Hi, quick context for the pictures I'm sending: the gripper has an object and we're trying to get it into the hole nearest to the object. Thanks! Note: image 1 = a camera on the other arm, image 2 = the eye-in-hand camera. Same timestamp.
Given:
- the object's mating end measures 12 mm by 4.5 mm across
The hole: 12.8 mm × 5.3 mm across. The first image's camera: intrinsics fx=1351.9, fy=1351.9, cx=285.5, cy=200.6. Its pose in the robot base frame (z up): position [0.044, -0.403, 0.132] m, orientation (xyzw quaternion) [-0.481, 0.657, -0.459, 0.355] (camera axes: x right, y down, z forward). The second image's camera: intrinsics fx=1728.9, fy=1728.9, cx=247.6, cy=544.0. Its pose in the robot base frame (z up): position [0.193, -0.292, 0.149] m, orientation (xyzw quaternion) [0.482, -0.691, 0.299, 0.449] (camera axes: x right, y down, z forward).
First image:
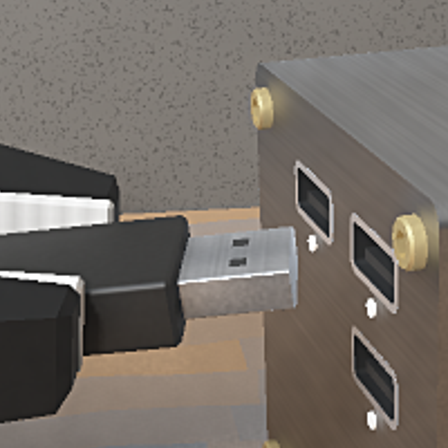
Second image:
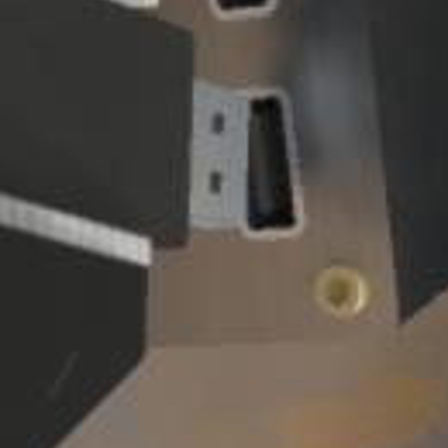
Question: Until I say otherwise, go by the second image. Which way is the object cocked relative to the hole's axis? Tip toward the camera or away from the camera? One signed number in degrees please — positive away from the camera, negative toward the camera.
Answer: 0
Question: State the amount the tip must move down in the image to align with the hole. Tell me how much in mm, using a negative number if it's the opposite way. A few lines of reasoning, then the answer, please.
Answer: Tip at (228, 163), hole at (264, 164)
Gap along the axis ≈ 8.3 mm
Pushed straight in, it lands at (262, 149)
Its miss has a component of 14.8 px up in the image
Scale that way ≈ 10.42 px/mm
Offset = 14.8 / 10.42 = 1.4 mm
Answer: 1.4
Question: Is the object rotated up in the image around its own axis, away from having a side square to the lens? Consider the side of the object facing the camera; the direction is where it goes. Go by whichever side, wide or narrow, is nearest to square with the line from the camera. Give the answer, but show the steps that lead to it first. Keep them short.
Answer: Across its tip, its midline runs from (226, 228) to (230, 98)
Square to the camera, that would run from (211, 226) to (245, 99)
So it's rolled about 16° up in the image
Answer: yes
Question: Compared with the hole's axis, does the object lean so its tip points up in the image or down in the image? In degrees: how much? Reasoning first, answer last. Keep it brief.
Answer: Tip at (228, 163)
30 mm back along its center line: (31, 106)
If it were straight, that would be at (73, 228)
The difference has a component of 129.0 px up in the image
At about 13.04 px/mm, that's 129.0 / 13.04 = 9.9 mm
Its back end leans asin(9.9 / 30) = 19° that way, so its tip points down in the image
Answer: 19° down
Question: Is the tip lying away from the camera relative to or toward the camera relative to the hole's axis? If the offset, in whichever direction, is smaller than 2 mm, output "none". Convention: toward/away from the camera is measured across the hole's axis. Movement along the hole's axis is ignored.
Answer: none
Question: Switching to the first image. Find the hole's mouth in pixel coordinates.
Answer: (373, 261)
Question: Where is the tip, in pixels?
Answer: (294, 266)
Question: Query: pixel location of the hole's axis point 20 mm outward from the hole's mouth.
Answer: (191, 286)
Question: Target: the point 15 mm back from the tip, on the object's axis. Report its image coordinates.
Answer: (156, 280)
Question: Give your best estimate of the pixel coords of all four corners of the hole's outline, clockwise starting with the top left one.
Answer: (353, 219), (394, 259), (394, 306), (353, 263)
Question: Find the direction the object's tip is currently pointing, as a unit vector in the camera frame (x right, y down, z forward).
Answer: [0.99, -0.11, -0.07]
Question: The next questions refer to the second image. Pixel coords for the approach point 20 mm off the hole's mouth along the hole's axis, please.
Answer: (176, 203)
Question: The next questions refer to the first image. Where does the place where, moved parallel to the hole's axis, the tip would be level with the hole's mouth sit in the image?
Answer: (368, 256)
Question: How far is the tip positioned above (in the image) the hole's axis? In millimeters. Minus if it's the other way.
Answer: 0.7
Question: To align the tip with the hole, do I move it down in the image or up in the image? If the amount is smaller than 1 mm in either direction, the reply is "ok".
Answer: ok
